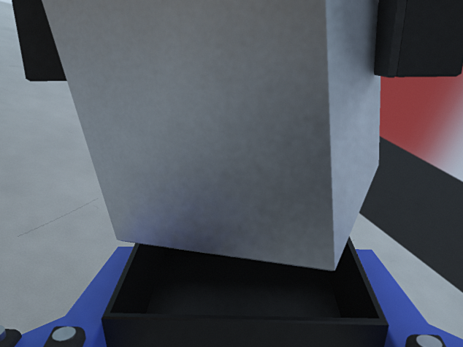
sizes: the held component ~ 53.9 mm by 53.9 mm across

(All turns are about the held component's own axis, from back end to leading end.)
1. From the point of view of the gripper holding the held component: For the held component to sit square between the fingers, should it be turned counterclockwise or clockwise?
Counterclockwise
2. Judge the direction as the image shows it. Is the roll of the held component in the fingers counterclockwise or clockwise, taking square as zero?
Clockwise
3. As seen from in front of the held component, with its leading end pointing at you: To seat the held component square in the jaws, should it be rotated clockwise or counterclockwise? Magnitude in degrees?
Clockwise, 24°
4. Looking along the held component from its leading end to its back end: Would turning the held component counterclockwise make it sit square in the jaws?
No
